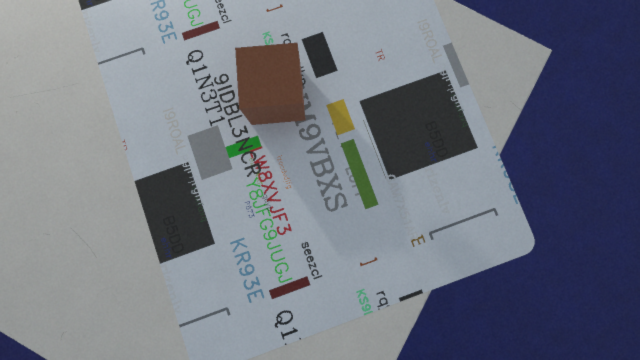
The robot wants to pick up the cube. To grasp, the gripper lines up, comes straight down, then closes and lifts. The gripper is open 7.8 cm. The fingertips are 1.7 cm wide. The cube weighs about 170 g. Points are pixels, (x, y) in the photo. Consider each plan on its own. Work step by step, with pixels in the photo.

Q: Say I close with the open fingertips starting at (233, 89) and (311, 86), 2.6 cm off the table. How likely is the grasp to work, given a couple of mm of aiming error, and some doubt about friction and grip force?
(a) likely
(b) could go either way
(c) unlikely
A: Way in: clear.
The fingers overlap it by 3.2 cm from their tips.
Width at the pads: 5.8 cm
Once gripped, the pads press on it head-on.
Weight: about 170 g
Center of mass: (272, 86), 0.1 cm horizontally from the middle of where it's gripped
The pads can hold that.
Answer: a

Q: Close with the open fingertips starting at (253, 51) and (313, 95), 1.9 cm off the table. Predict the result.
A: Way in: clear.
The fingers overlap it by 3.9 cm from their tips.
They meet a corner or a slope.
That's too steep for friction to hold.
Answer: It slips out as the fingers close.

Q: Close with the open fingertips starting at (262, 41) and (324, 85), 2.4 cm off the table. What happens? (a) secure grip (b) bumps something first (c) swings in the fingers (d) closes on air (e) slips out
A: Way in: clear.
The fingers overlap it by 3.4 cm from their tips.
They meet a corner or a slope.
That's too steep for friction to hold.
Answer: e

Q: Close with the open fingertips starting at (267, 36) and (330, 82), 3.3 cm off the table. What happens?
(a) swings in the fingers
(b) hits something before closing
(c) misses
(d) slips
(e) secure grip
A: Way in: clear.
The fingers overlap it by 2.5 cm from their tips.
They meet a corner or a slope.
That's too steep for friction to hold.
Answer: d

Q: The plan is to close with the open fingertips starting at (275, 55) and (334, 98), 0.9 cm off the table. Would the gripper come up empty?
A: Way in: clear.
The fingers overlap it by 4.9 cm from their tips.
They meet a corner or a slope.
That's too steep for friction to hold.
Answer: Yes.
